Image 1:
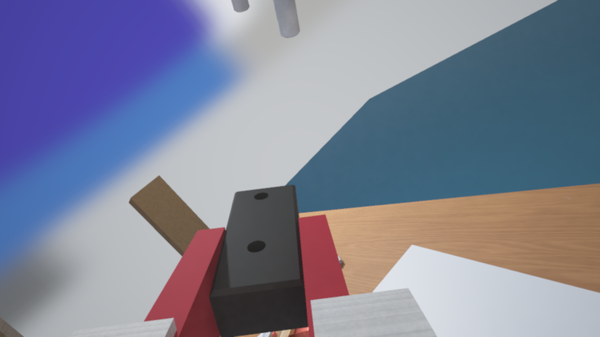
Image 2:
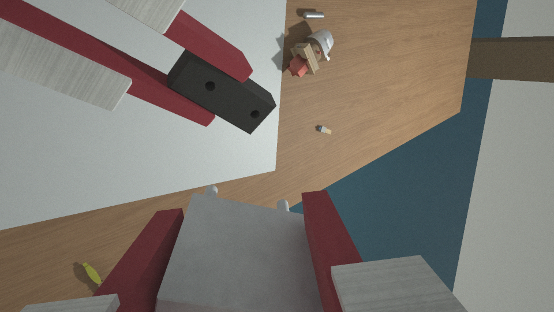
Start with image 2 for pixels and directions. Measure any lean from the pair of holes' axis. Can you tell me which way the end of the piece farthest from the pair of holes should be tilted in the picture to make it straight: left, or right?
Right
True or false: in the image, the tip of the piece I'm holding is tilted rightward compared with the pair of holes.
True
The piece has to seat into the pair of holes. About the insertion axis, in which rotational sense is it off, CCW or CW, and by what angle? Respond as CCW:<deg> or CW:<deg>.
CCW:25
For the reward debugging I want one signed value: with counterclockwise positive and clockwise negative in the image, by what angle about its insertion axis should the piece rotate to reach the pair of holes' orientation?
-25°
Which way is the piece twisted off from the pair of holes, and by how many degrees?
Counterclockwise, 25°
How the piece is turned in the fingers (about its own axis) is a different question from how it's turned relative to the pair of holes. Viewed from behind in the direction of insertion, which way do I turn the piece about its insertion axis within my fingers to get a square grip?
Anticlockwise
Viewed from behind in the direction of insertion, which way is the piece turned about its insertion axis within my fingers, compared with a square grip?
Clockwise
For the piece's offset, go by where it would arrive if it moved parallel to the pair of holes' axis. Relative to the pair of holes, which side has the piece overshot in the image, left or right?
Left
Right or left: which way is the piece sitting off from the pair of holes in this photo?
left
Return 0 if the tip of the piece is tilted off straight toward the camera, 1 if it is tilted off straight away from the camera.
1
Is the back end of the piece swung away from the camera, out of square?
No
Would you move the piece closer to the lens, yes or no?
Yes
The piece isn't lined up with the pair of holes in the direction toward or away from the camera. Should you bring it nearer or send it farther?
Nearer
